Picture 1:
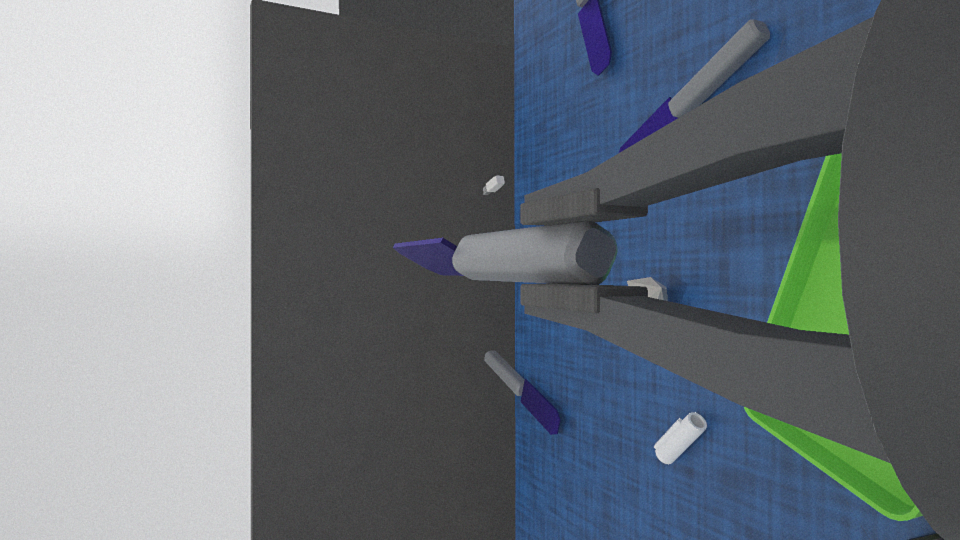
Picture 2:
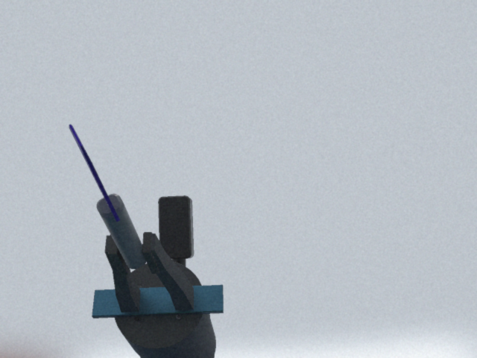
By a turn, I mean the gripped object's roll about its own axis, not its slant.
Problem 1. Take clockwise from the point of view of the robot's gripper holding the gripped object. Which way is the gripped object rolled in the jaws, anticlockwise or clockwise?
clockwise
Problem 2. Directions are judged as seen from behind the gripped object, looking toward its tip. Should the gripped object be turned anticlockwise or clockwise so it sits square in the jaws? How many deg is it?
anticlockwise, 28 degrees
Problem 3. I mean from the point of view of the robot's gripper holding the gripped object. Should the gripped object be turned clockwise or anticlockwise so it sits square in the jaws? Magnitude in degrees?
anticlockwise, 28 degrees
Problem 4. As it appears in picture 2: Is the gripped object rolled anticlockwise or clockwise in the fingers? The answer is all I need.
anticlockwise
